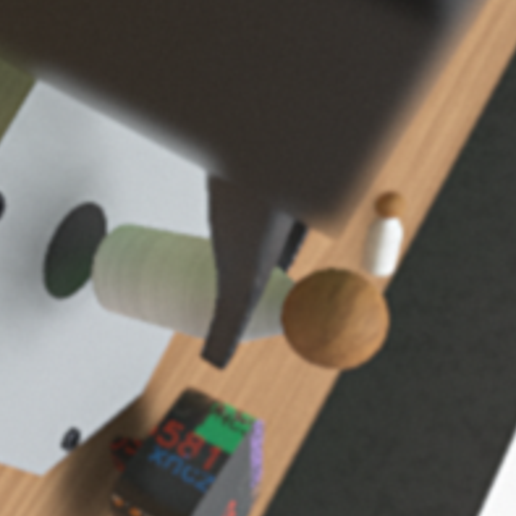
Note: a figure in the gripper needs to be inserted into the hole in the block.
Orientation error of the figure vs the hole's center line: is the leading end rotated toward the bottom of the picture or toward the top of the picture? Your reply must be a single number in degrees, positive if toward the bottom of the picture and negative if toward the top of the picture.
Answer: 8
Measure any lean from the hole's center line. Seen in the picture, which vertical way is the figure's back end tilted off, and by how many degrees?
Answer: Up, 8°
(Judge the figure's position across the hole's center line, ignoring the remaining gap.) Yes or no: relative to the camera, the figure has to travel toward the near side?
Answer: Yes
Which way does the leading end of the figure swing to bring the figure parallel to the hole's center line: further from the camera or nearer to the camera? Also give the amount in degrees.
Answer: nearer, 12°
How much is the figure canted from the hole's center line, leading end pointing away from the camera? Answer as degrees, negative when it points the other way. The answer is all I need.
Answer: 12
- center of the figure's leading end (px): [121, 268]
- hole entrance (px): [76, 251]
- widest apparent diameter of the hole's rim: 104 px
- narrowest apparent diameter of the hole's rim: 54 px
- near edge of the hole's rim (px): [50, 240]
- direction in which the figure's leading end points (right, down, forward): [-0.74, -0.20, 0.65]
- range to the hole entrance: 14.8 cm
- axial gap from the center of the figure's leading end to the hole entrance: 9.2 mm
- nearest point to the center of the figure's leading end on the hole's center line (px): [114, 268]
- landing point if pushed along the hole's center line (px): [84, 251]
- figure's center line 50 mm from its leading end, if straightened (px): [370, 377]
